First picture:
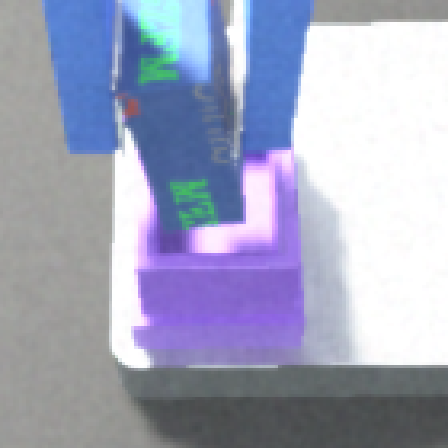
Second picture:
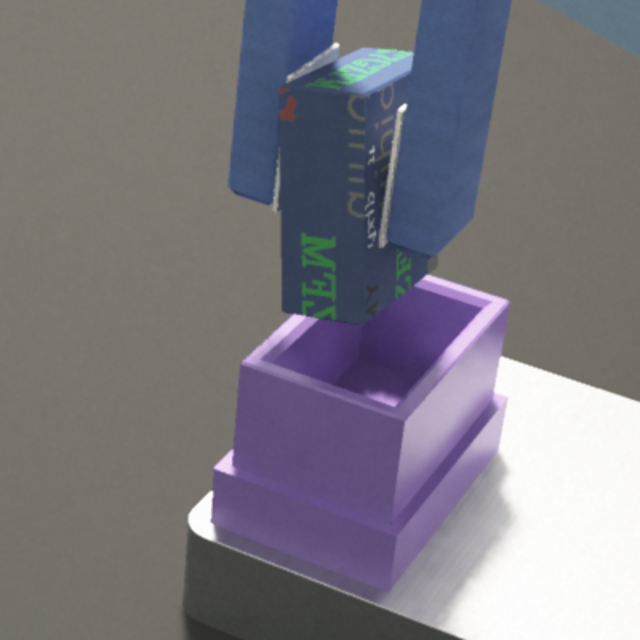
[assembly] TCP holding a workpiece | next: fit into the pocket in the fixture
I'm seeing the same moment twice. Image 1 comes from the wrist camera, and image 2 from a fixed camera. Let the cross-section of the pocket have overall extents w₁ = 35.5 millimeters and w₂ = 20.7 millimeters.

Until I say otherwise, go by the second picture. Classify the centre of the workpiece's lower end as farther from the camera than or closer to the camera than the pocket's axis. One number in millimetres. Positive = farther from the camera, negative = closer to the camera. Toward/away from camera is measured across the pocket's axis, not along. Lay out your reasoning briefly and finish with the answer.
The second picture: lower end at x=362, y=290, pocket at x=381, y=329
The first picture: lower end at x=204, y=158, pocket at x=214, y=158
Let g be the gap along the axis, d the offset away from the second picture's camera, and s the offset to the right in the second picture
s ≈ -3.7 mm
In the second picture it looks 5.5 mm out along the axis: 0.86 g + 0.51 d = 5.5
In the first picture it looks -0.1 mm out along the axis: 0.52 g + 0.79 d + 0.33 s = -0.1
Solving: g = 9.1 mm, d = -4.6 mm
So: -4.6
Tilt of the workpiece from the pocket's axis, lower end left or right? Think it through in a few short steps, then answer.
Lower end at x=362, y=290
30 mm back along its center line: x=363, y=96
If it were straight, that would be at x=384, y=108
The difference has a component of 22.8 px left
At about 6.94 px/mm, that's 22.8 / 6.94 = 3.3 mm
Its rear end leans asin(3.3 / 30) = 6° that way, so its lower end points right
So: right
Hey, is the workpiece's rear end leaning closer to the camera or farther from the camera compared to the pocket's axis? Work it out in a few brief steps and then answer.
If it were straight, the workpiece would be seen about 61° from end-on
It's seen about 70° from end-on
Its rear end leans 70 - 61 = 9° farther from the camera, so its lower end points closer to the camera
So: farther
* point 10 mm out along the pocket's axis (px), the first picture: x=214, y=126
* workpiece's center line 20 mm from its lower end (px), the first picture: x=182, y=78
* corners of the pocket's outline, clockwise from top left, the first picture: x=155, y=75, x=270, y=73, x=279, y=248, x=154, y=250
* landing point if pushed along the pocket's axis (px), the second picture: x=355, y=341
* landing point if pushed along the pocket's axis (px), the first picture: x=205, y=186
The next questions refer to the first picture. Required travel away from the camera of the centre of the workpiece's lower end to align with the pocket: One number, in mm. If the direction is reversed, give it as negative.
5.6
